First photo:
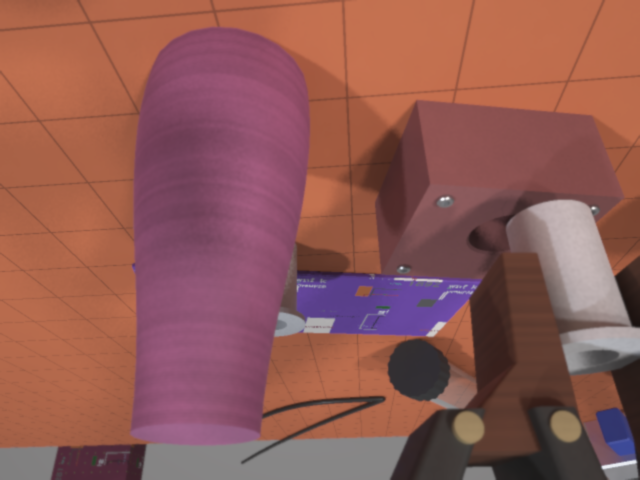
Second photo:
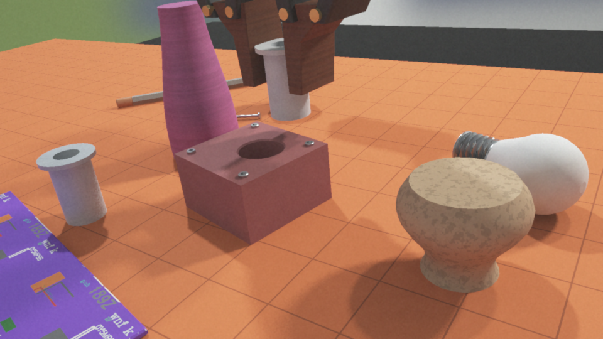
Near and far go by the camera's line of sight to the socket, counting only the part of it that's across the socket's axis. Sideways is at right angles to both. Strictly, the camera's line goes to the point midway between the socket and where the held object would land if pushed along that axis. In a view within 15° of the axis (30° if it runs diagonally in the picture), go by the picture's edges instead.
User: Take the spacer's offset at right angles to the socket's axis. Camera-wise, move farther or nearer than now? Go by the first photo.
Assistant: Farther

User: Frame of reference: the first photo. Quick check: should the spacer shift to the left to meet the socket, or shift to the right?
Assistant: It should shift to the left.

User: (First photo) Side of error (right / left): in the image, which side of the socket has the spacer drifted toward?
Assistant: Right

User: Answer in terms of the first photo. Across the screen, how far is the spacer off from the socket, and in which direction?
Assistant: 9.8 mm to the right
